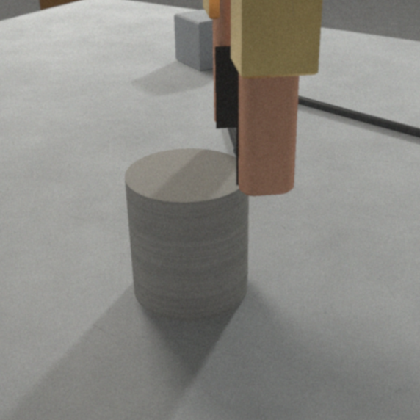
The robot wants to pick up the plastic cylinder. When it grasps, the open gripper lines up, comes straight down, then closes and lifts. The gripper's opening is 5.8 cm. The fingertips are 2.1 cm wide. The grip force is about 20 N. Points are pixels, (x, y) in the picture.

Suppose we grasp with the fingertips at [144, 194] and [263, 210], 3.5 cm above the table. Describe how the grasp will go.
It's held firmly, and lifts cleanly.
